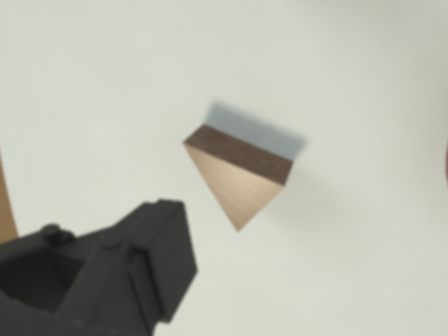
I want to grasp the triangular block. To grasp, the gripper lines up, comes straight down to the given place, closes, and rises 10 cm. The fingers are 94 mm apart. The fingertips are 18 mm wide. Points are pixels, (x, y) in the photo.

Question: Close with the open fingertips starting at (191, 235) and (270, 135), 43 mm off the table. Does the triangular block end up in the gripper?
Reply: No
